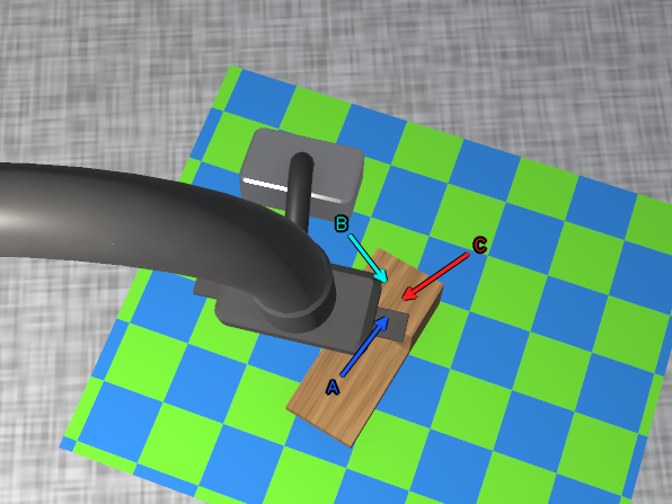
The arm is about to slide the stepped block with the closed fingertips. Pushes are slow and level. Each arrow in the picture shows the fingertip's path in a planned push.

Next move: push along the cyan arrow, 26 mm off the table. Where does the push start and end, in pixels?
From [350, 235] to [384, 280]

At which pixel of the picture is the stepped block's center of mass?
[380, 323]

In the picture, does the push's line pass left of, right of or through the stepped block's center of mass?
Right of it

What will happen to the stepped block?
It slides, and turns clockwise by about 20° (seen from above).
